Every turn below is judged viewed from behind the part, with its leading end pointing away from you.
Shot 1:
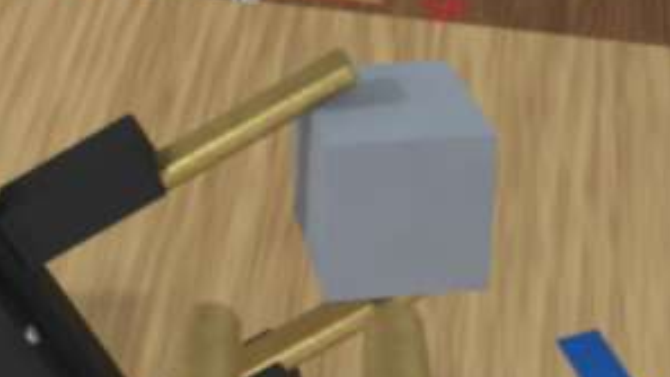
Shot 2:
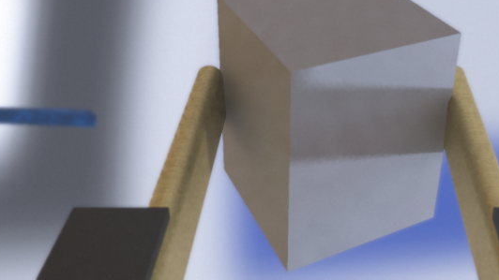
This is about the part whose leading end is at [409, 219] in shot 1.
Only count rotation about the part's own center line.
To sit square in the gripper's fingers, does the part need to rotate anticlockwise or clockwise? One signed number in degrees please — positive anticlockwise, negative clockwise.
-29
